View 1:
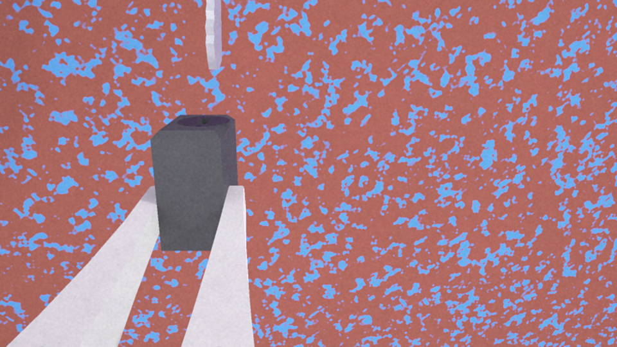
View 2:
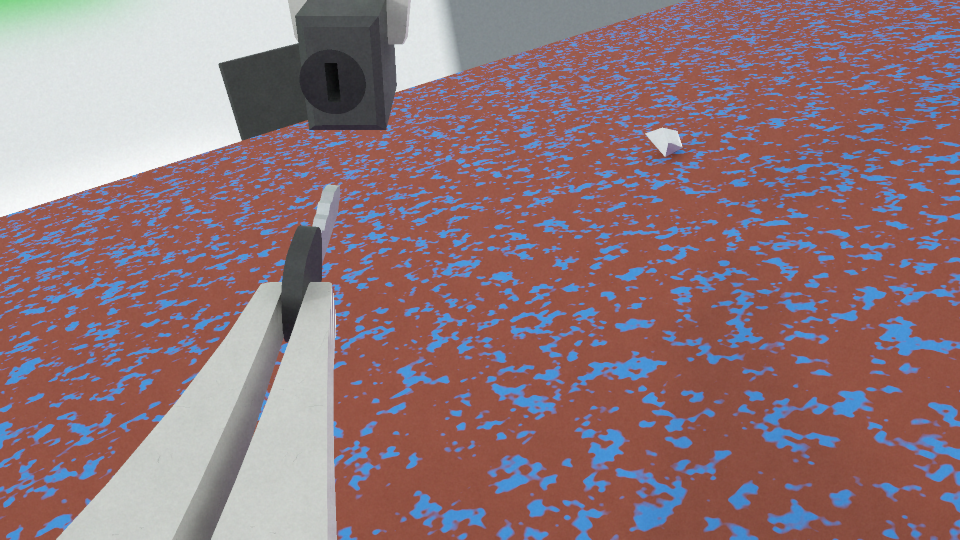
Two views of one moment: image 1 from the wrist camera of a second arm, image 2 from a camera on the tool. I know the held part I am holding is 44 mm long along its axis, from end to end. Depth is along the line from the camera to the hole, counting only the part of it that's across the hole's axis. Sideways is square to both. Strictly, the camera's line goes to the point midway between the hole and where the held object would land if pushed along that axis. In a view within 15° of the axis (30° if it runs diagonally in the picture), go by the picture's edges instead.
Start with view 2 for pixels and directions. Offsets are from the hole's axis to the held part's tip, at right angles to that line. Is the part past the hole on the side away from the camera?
Yes

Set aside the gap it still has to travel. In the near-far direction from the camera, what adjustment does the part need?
Move it nearer the camera.

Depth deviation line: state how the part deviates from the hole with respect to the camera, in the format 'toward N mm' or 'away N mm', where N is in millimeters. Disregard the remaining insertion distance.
away 18 mm

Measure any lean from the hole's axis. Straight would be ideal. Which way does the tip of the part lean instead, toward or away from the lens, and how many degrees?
Toward the lens, 4°

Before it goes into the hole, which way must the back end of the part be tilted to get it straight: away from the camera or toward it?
The back end must be tilted 4° toward the camera.

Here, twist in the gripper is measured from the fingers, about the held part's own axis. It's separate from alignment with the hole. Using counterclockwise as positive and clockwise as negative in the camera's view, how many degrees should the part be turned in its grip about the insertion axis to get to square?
+6°

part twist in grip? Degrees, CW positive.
+6°

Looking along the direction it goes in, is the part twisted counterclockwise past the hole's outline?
No.

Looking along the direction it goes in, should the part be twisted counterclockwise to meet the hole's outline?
Yes.

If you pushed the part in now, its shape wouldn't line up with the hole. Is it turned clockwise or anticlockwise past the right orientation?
It's turned clockwise past it.

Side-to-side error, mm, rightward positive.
9 mm

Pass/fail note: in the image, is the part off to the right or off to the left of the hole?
Off to the right

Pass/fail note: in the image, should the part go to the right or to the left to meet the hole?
To the left
